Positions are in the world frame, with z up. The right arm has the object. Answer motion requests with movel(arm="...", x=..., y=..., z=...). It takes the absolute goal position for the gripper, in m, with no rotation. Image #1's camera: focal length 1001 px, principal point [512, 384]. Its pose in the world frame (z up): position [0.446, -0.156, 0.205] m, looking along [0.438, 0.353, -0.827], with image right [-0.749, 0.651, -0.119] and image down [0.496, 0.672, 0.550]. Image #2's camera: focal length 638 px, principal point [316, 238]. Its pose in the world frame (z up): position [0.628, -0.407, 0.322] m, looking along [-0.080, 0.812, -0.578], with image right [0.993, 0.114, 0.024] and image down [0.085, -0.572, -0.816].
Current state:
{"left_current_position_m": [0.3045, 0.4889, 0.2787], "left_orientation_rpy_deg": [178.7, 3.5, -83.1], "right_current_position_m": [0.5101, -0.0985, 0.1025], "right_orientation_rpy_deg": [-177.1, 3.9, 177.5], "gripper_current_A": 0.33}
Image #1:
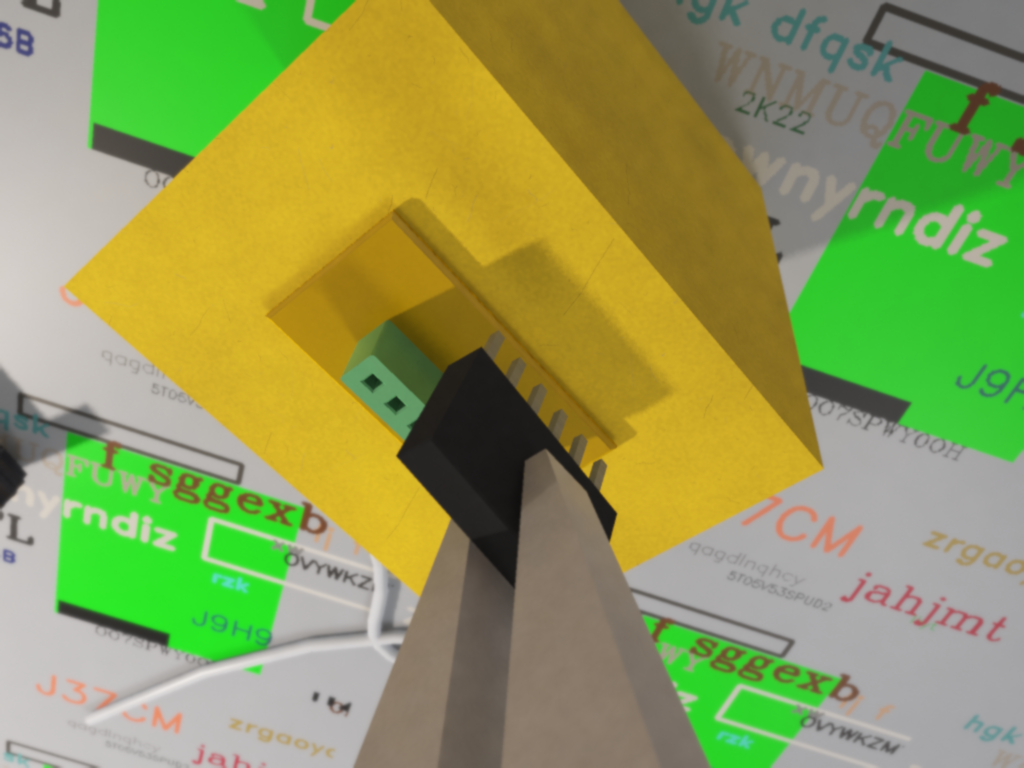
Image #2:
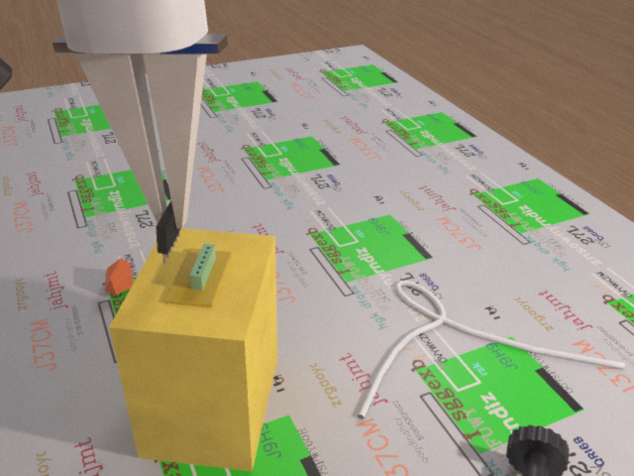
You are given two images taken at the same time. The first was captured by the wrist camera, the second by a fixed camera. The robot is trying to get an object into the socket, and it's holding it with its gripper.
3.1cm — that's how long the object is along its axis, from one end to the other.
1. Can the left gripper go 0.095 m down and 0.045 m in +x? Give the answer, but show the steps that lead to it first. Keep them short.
Now at [0.3045, 0.4889, 0.2787]
Move by [0.0450, 0.0000, -0.0950]
x: 0.3045 + 0.0450 = 0.3495
y: 0.4889 + 0.0000 = 0.4889
z: 0.2787 - 0.0950 = 0.1837
Answer: movel(arm="left", x=0.3495, y=0.4889, z=0.1837)

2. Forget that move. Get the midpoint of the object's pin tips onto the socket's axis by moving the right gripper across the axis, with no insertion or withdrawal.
movel(arm="right", x=0.5308, y=-0.1033, z=0.1025)
